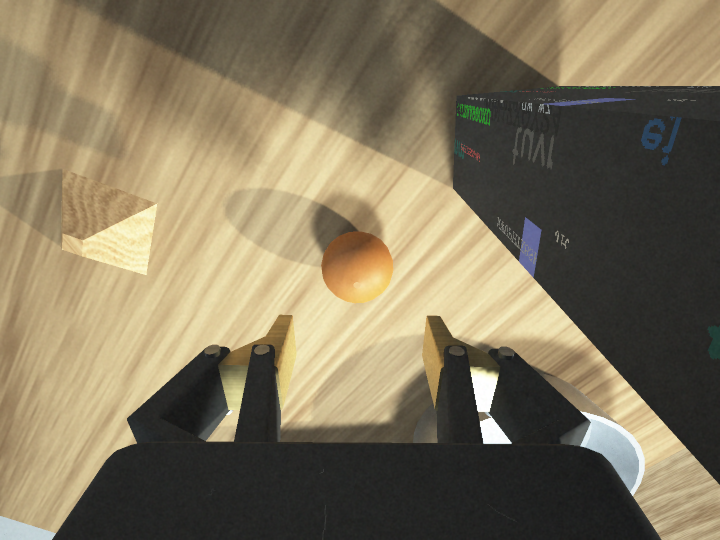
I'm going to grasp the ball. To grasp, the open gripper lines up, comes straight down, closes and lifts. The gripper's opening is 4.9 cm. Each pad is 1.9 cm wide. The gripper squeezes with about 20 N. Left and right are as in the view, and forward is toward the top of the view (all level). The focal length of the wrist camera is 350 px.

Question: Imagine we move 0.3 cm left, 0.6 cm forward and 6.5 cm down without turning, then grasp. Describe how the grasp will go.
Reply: It's held firmly, and lifts cleanly.

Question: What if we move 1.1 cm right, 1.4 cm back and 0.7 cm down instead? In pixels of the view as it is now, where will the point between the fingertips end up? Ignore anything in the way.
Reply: [385, 351]

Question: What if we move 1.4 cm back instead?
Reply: [359, 364]

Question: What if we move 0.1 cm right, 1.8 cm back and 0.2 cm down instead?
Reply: [362, 367]

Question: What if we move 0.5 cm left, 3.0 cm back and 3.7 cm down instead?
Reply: [350, 337]

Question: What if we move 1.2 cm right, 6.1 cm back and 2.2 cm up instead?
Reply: [387, 490]

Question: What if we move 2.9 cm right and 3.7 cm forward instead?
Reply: [448, 247]
